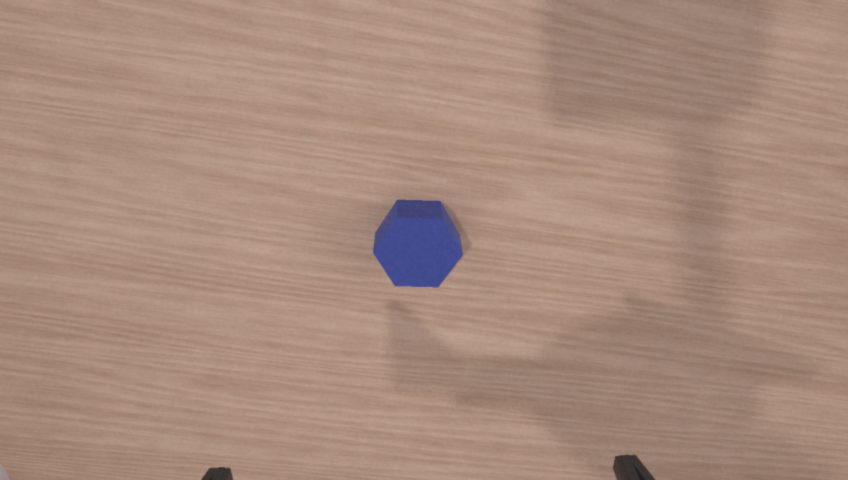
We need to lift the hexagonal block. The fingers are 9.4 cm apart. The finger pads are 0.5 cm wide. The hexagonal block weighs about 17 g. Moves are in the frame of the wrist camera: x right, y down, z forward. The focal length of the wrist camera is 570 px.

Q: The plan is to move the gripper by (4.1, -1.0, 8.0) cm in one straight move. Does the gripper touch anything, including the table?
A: No.

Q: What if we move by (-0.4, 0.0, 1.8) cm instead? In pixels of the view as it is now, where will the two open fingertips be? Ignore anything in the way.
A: (241, 446) and (578, 435)
